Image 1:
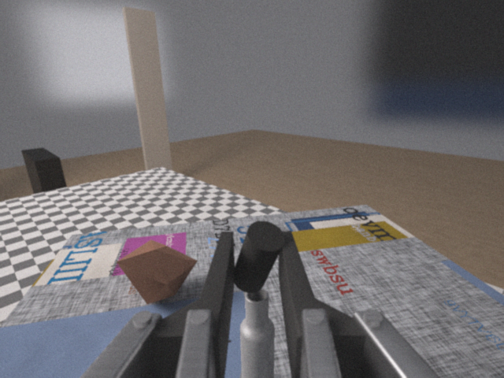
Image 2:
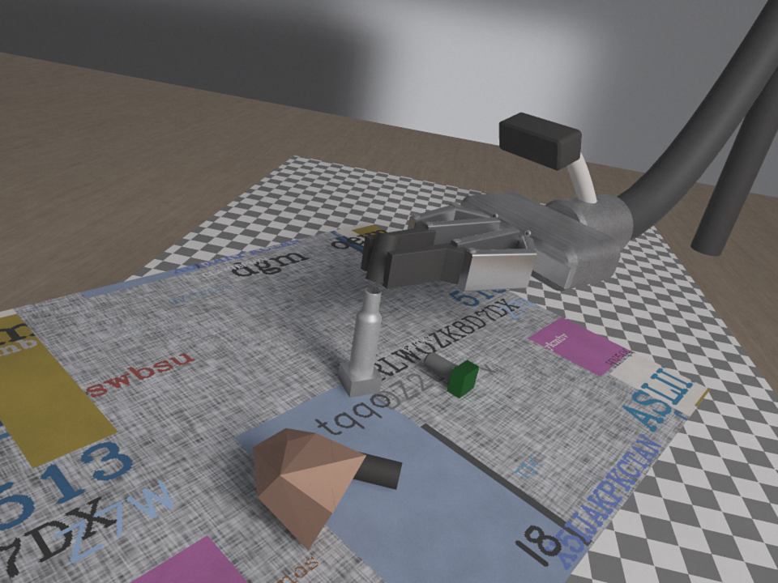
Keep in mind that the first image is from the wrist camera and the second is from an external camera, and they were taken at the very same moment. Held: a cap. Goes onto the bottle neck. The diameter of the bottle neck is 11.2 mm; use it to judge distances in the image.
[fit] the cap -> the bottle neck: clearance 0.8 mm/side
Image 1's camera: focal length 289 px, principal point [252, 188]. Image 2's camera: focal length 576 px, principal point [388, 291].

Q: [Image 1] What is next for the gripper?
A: Tilt the cap's top 14° left and 21° away from the camera, pivoting on its bottom. Move the cap 3.8 mm right and 1.1 mm toward the camera. Then guide it straight on.
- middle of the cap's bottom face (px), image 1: [248, 278]
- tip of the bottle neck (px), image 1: [256, 294]
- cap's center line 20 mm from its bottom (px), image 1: [259, 251]
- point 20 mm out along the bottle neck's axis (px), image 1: [256, 258]
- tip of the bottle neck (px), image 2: [373, 290]
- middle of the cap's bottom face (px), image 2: [376, 281]
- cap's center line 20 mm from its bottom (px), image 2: [384, 251]
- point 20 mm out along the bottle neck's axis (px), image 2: [377, 263]
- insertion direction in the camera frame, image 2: [-0.15, 0.88, 0.46]
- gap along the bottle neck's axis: 8.7 mm
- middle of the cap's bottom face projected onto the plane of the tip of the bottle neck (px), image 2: [375, 293]
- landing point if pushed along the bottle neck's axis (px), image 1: [248, 293]
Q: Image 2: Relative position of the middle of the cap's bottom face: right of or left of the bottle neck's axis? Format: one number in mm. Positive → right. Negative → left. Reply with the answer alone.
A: +1.6
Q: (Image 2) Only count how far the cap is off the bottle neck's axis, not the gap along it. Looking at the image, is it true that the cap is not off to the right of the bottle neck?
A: No
